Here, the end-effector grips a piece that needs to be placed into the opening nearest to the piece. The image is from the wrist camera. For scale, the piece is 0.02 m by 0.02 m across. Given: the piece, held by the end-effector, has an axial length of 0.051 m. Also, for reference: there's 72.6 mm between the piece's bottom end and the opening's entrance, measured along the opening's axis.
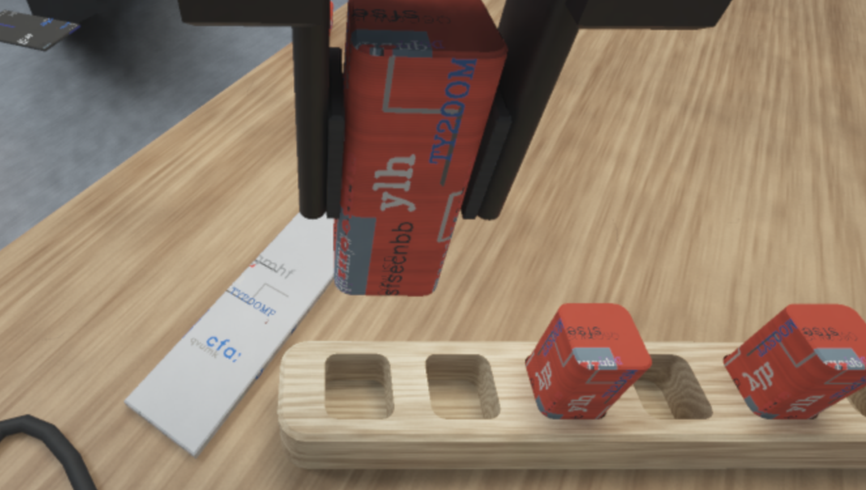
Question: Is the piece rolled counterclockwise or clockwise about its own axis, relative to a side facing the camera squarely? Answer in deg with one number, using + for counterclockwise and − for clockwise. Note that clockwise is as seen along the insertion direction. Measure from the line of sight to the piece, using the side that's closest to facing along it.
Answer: +12
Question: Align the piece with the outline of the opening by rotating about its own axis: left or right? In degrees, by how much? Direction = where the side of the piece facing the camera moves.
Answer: 0 degrees
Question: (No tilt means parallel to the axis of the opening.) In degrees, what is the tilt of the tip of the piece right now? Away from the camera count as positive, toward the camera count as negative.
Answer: -2°
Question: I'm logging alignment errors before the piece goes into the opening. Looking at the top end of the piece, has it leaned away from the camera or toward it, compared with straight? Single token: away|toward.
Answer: away
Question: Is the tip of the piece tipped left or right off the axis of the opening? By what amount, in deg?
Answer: Left, 1 degree
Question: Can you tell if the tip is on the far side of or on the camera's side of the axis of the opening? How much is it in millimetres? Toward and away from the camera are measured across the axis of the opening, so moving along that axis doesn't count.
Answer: Camera's side, 6.3 mm
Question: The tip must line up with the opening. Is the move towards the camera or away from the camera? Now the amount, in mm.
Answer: Away, 6.3 mm
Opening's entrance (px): (358, 384)
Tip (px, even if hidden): (382, 257)
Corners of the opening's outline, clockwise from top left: (324, 353), (389, 353), (395, 419), (324, 419)
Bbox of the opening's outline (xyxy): [324, 353, 395, 419]
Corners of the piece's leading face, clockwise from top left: (335, 223), (421, 224), (435, 295), (337, 294)
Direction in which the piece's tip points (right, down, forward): [-0.03, 0.72, 0.69]
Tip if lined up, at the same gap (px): (378, 233)
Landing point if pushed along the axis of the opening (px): (360, 405)
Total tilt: 2 degrees
